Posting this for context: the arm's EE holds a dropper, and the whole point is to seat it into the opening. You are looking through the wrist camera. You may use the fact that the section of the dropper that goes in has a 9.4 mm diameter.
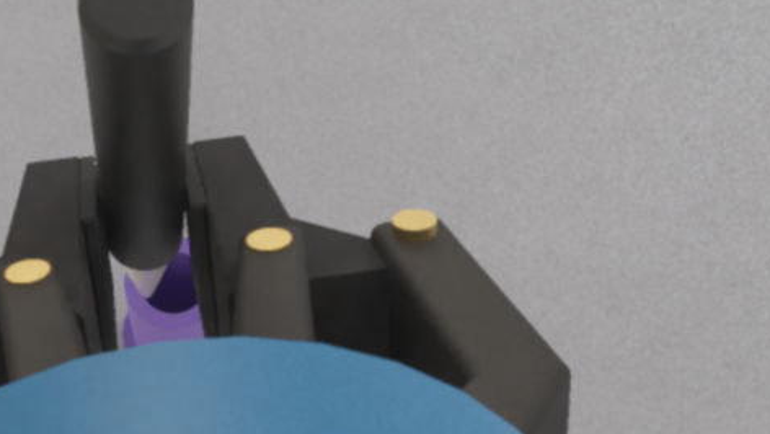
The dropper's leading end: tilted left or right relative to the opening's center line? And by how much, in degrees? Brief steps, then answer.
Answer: Leading end at [146, 291]
50 mm back along its center line: [141, 147]
If it were straight, that would be at [121, 133]
The difference has a component of 17.6 px right
At about 8.74 px/mm, that's 17.6 / 8.74 = 2.0 mm
Its top leans asin(2.0 / 50) = 2° that way, so its leading end points left
Answer: Left, 2°
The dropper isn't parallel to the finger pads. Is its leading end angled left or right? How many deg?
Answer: Left, 2°
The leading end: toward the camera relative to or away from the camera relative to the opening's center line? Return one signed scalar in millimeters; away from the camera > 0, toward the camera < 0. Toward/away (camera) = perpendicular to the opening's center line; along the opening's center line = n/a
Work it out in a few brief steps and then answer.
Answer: Leading end at [146, 291], opening at [173, 282]
Gap along the axis ≈ 3.6 mm
Pushed straight in, it lands at [147, 300]
Its miss has a component of 14.3 px toward the camera
Scale that way ≈ 5.93 px/mm
Offset = 14.3 / 5.93 = 2.4 mm
Answer: -2.4
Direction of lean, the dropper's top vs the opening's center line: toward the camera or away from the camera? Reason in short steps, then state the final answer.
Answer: Leading end at [146, 291]
50 mm back along its center line: [141, 147]
If it were straight, that would be at [121, 133]
The difference has a component of 15.0 px toward the camera
At about 7.66 px/mm, that's 15.0 / 7.66 = 2.0 mm
Its top leans asin(2.0 / 50) = 2° that way, so its leading end points away from the camera
Answer: Toward
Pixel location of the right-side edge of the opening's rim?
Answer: [206, 278]
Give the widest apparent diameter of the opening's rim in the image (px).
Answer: 67 px
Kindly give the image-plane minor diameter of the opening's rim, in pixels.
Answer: 62 px
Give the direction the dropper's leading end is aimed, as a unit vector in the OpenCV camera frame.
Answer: [-0.02, 0.39, 0.92]
